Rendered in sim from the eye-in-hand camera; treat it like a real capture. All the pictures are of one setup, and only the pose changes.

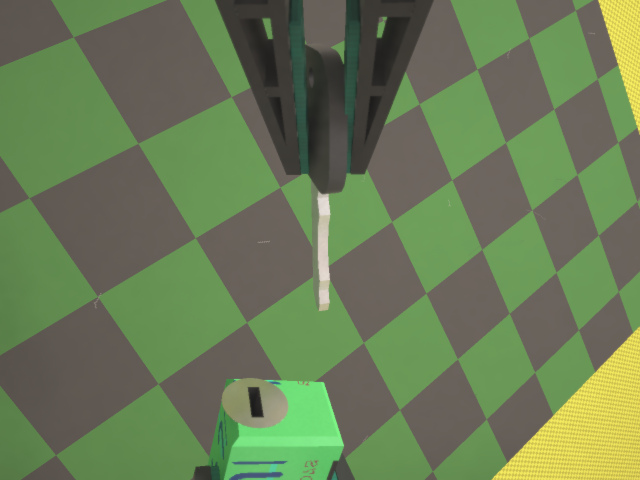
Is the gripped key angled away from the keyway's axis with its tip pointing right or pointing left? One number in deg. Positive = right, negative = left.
+14
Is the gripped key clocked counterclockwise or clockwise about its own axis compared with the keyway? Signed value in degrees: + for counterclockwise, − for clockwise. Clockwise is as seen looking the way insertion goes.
+1
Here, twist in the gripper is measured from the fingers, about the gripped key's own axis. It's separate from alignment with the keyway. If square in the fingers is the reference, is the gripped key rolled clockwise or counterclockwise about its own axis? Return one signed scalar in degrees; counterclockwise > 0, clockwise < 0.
+14
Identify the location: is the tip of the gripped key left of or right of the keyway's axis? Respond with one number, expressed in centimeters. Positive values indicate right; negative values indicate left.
+0.90
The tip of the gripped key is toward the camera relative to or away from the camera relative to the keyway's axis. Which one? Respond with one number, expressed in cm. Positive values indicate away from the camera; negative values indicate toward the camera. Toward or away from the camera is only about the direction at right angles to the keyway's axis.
+2.37
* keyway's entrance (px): (255, 401)
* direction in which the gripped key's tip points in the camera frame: [0.01, 0.89, 0.46]

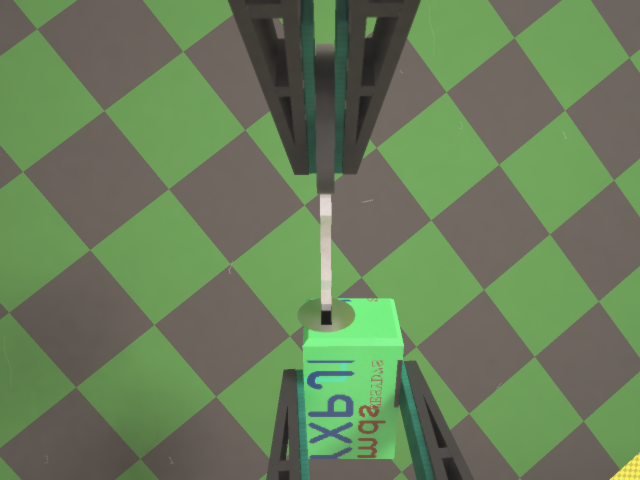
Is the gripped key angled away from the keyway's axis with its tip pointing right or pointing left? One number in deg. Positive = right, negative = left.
0
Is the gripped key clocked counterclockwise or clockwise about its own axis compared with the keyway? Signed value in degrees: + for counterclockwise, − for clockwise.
0
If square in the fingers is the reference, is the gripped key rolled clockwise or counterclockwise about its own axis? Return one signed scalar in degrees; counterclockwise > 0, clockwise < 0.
0
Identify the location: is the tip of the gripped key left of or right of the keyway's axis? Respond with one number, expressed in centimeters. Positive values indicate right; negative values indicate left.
0.00
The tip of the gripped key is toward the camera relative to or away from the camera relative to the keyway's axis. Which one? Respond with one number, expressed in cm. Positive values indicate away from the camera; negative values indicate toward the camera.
0.00
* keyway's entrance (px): (326, 314)
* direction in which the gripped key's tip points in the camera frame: [0.01, 0.89, 0.46]

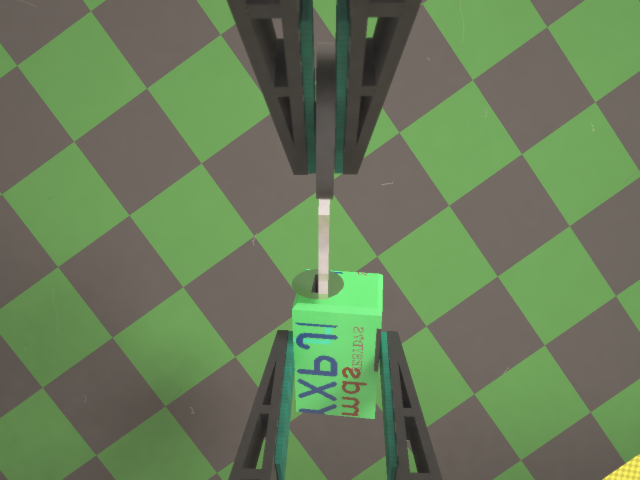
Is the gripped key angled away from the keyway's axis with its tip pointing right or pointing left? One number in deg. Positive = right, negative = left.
-1
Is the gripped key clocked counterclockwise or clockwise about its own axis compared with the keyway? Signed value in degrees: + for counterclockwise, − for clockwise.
+7
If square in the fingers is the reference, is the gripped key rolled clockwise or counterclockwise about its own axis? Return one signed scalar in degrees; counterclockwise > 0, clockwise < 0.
0
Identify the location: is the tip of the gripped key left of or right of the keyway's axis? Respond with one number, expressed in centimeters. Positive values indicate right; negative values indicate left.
+0.14
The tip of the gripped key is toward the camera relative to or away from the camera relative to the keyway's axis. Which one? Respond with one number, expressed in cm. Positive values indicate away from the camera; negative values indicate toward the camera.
-1.02
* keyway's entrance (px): (317, 283)
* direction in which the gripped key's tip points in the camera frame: [-0.01, 0.82, 0.57]

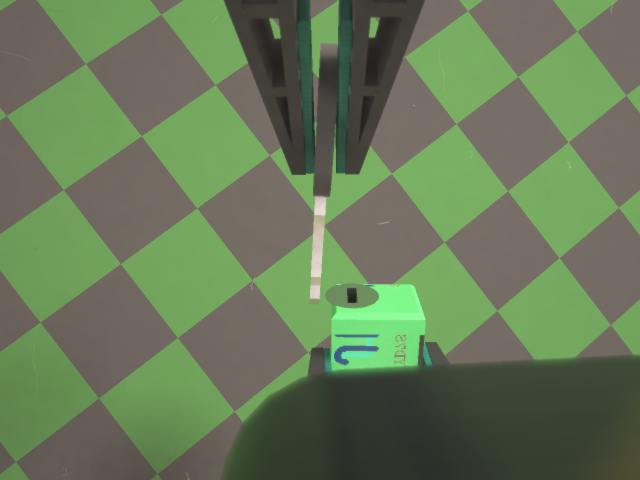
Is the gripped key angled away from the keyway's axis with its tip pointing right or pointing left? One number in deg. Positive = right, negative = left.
-4
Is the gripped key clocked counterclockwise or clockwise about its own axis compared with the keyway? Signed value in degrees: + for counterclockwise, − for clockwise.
+1
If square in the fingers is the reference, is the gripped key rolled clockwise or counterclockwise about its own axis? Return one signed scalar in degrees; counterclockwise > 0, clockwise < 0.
0
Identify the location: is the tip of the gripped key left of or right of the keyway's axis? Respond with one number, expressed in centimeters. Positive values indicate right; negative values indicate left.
-0.99
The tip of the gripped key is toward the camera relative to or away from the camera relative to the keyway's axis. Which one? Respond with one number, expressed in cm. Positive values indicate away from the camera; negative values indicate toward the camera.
-0.80
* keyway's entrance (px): (352, 295)
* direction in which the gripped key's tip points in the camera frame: [-0.05, 0.85, 0.52]

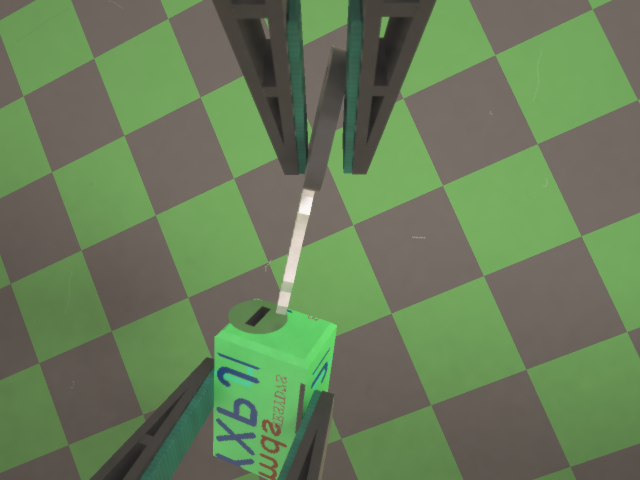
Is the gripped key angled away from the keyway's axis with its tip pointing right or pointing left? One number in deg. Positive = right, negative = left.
-7
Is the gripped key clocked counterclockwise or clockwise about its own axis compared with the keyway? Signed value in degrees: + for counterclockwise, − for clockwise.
+22
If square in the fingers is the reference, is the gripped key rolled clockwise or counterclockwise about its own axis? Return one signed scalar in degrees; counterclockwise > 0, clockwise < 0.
+1
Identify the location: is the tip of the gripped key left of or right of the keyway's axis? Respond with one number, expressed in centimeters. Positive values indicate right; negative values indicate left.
+0.55
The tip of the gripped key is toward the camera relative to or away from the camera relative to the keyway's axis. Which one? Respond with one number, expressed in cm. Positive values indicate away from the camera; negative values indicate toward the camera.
-0.17
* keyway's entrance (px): (258, 316)
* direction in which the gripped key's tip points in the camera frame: [-0.22, 0.90, 0.38]

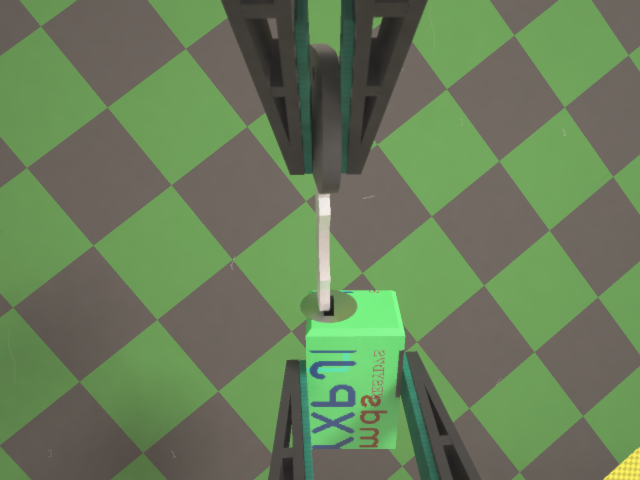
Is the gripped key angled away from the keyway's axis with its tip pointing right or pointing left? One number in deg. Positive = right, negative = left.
0
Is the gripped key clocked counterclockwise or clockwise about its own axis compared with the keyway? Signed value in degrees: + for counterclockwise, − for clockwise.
+8
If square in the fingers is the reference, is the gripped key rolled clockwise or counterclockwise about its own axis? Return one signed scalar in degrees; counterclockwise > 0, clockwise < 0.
+8
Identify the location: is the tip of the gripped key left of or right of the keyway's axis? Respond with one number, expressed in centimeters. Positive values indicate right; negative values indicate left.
-0.12
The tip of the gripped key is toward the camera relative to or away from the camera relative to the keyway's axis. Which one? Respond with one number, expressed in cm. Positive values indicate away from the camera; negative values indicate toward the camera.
-0.25
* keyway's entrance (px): (328, 305)
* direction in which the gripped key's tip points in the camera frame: [0.01, 0.89, 0.46]

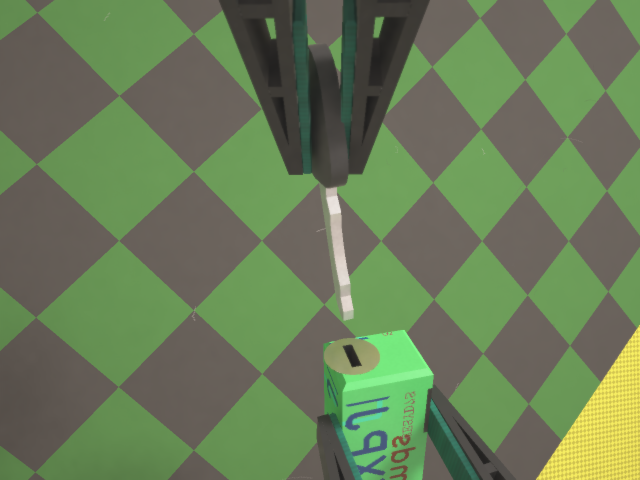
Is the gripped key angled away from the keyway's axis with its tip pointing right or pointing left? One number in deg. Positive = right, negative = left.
+8
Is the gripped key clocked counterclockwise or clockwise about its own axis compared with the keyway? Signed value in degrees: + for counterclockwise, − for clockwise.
-1
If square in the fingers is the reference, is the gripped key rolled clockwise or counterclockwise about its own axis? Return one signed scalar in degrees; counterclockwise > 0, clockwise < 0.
+13
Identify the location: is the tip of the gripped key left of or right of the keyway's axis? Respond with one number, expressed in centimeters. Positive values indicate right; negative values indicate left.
-0.13
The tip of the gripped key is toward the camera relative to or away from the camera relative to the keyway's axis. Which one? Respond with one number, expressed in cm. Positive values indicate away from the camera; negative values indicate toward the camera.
-0.40
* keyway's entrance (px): (351, 355)
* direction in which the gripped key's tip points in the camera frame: [0.14, 0.93, 0.33]

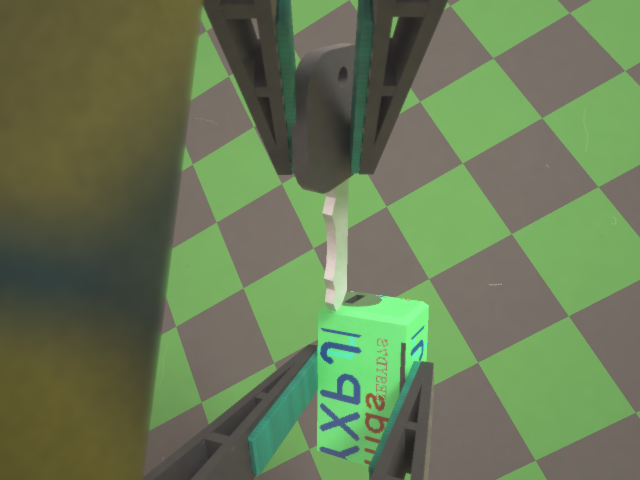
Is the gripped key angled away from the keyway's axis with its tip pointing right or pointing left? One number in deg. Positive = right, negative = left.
0
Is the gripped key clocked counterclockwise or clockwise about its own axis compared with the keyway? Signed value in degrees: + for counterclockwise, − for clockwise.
-2
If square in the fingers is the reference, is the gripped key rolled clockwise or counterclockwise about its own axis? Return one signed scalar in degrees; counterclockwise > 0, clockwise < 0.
-29
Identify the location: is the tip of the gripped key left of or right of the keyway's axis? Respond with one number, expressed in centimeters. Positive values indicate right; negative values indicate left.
-0.53
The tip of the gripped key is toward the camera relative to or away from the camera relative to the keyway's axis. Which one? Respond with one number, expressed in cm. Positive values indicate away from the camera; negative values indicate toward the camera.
-1.06
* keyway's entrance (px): (354, 299)
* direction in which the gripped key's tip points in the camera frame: [0.01, 0.89, 0.46]
